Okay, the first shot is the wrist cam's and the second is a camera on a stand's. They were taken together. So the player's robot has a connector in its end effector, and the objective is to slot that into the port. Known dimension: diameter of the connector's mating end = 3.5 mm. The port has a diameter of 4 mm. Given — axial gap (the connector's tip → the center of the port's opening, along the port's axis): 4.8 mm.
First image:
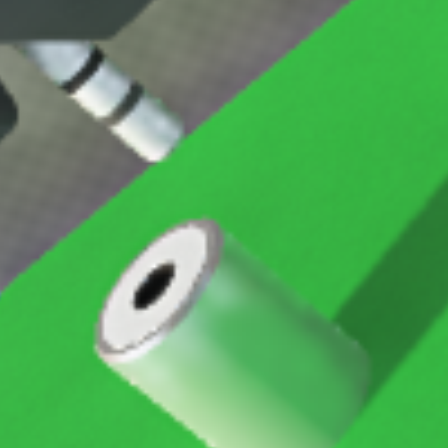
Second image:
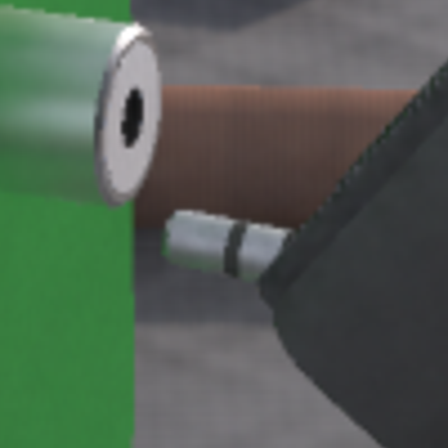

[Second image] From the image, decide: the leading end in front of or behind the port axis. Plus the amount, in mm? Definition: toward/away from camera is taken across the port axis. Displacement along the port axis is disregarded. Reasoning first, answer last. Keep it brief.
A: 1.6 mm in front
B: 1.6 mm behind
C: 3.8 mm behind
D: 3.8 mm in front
The second image: leading end at [168, 235], port at [132, 117]
The first image: leading end at [172, 146], port at [154, 286]
Let g be the gap along the axis, d the offset away from the second image's camera, and s the offset downward in the second image
s ≈ 7.0 mm
In the second image it looks 3.2 mm out along the axis: 0.94 g + 0.33 d = 3.2
In the first image it looks -7.8 mm across the axis (down is positive): 0.65 d - 0.76 s = -7.8
Solving: g = 4.7 mm, d = -3.8 mm
So: D
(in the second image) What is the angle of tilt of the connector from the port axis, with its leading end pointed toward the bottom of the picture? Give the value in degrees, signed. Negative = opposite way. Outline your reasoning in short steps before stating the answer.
Leading end at [168, 235]
10 mm back along its center line: [320, 265]
If it were straight, that would be at [318, 256]
The difference has a component of 8.6 px toward the bottom of the picture
At about 15.99 px/mm, that's 8.6 / 15.99 = 0.5 mm
Its back end leans asin(0.5 / 10) = 3° that way, so its leading end points toward the top of the picture
So: -3
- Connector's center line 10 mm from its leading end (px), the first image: [60, 51]
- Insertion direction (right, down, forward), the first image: [0.65, 0.63, 0.42]
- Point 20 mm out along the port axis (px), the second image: [430, 160]
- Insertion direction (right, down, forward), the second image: [-0.96, -0.16, 0.24]
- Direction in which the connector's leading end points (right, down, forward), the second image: [-0.96, -0.21, 0.17]
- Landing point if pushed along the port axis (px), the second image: [97, 224]
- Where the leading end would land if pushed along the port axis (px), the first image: [221, 189]
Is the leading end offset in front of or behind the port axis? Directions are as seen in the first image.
Behind
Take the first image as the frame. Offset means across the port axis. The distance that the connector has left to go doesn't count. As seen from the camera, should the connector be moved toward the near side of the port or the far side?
near
